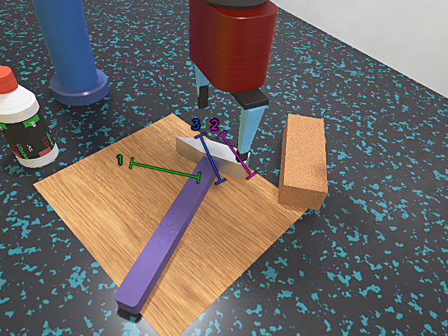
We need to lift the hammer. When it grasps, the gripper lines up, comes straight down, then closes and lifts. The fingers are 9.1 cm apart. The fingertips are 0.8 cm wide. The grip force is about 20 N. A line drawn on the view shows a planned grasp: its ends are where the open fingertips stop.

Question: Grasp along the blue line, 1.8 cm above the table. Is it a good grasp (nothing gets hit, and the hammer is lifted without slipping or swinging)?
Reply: Yes.
